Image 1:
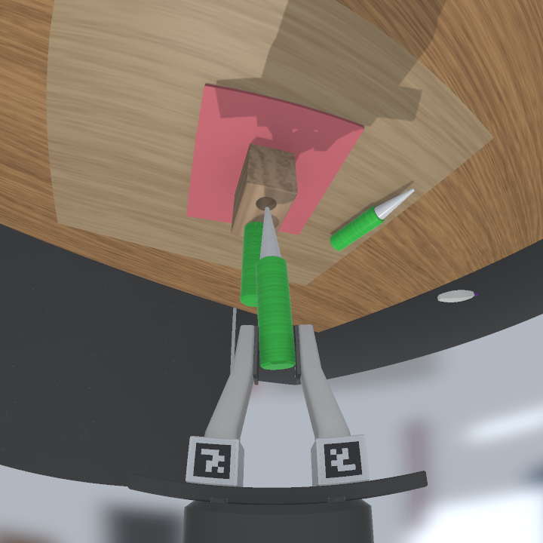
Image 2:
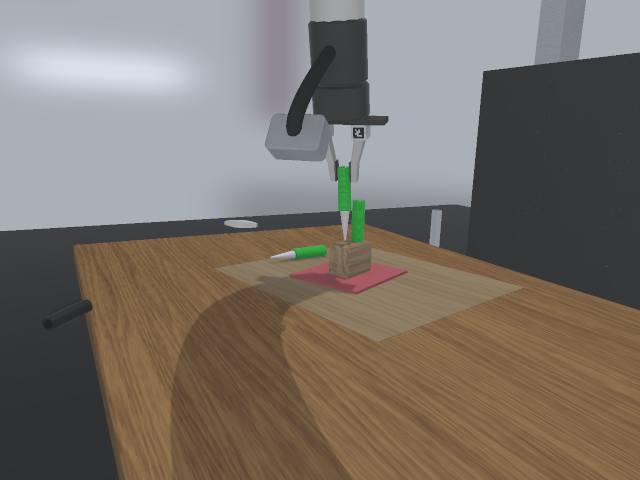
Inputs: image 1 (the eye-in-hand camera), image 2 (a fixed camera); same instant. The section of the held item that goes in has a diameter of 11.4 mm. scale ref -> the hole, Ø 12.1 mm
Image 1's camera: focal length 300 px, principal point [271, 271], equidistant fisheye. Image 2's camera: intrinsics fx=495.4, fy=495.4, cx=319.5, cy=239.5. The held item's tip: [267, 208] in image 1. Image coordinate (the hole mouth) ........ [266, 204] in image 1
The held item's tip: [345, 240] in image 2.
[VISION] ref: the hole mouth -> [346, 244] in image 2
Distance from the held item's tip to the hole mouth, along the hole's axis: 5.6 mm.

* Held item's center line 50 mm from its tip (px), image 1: [272, 289]
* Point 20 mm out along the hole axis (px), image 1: [265, 231]
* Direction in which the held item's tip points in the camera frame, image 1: [-0.06, -0.87, 0.48]
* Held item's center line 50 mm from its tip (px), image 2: [344, 197]
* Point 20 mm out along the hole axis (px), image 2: [346, 227]
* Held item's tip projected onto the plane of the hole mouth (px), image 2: [344, 244]
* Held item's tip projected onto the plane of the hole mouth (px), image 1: [267, 200]
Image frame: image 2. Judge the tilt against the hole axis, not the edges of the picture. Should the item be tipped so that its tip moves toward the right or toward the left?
Its tip should move toward the left.
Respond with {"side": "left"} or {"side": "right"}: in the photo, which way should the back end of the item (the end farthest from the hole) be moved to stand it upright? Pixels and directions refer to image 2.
{"side": "right"}
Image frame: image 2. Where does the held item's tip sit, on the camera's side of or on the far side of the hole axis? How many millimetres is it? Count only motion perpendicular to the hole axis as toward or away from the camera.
Camera's side, 2.3 mm
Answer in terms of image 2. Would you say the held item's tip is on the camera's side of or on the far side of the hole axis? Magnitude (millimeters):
Camera's side, 2.3 mm
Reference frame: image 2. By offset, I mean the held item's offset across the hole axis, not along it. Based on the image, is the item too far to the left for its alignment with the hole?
Yes
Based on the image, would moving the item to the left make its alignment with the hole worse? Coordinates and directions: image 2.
Yes
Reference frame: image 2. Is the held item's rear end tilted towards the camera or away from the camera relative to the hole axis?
Away
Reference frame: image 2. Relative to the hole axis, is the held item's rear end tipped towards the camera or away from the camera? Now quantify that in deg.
Away, 2°
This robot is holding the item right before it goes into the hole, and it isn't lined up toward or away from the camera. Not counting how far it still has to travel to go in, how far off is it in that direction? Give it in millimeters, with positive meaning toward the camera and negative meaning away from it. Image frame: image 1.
+2.6 mm
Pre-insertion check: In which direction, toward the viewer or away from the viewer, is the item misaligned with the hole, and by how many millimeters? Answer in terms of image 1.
Toward the viewer, 2.6 mm
